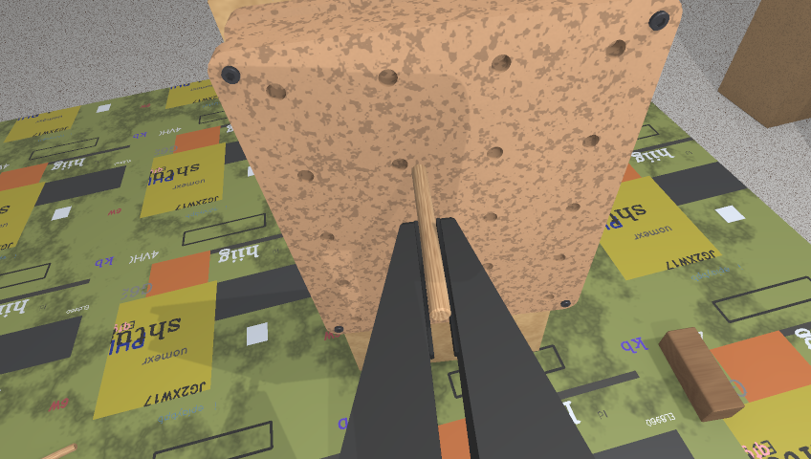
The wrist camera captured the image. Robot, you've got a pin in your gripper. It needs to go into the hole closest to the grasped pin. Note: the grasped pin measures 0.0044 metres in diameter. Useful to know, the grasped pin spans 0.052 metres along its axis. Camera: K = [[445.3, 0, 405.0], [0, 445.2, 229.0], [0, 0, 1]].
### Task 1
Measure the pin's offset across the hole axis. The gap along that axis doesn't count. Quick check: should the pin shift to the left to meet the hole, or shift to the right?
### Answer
It should shift to the left.

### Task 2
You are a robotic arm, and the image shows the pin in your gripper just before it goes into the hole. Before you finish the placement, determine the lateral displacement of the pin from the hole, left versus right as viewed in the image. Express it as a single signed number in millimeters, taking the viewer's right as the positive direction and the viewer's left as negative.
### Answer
+5.4 mm

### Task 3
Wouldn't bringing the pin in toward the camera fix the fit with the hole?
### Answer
Yes

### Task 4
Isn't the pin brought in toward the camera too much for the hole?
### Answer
No

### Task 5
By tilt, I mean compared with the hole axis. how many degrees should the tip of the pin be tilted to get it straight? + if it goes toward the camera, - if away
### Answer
+5°
